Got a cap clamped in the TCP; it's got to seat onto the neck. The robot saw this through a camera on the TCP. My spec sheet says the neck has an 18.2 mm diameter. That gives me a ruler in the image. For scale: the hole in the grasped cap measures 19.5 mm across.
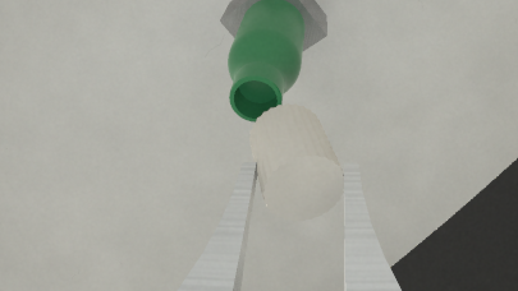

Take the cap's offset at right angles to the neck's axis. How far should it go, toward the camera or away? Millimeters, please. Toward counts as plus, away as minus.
+10 mm
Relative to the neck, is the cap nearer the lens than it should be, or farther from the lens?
Farther
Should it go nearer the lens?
Yes
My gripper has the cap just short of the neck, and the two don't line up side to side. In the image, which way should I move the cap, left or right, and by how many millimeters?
Left, 12 mm
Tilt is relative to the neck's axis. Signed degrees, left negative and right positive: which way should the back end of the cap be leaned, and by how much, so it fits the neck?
-14°
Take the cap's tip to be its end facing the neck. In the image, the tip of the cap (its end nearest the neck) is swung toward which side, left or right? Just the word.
left
